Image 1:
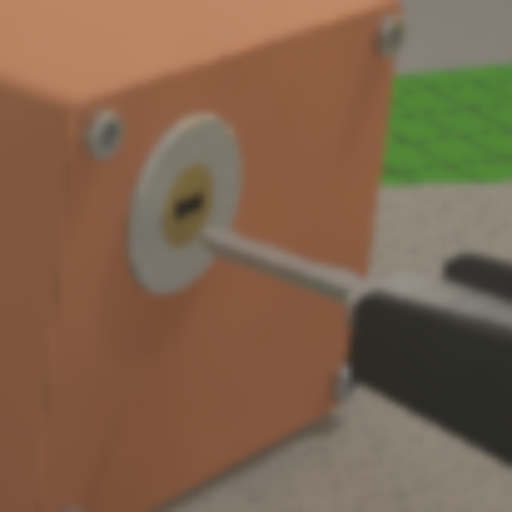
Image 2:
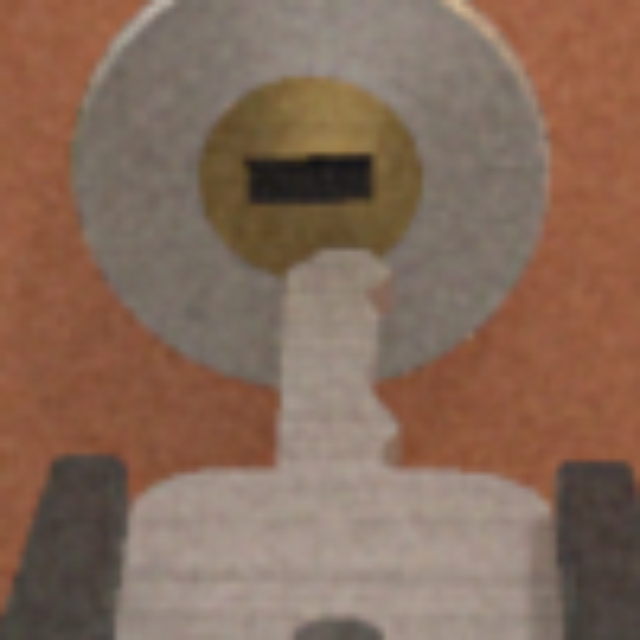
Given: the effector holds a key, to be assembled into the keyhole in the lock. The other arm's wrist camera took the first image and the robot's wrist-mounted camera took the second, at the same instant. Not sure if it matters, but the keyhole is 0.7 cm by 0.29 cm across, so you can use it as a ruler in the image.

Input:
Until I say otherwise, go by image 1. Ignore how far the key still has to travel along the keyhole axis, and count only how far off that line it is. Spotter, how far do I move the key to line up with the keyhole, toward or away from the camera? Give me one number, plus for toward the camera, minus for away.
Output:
+3.4 mm

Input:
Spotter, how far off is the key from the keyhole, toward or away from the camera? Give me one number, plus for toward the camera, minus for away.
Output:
-3.4 mm

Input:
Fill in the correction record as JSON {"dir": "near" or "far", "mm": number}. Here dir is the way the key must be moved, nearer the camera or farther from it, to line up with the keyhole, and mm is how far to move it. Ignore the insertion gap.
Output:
{"dir": "near", "mm": 3.4}

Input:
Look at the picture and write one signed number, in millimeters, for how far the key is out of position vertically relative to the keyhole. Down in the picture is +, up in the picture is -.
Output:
+3.0 mm

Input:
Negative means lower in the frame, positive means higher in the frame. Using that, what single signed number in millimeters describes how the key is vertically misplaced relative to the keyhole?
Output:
-3.0 mm
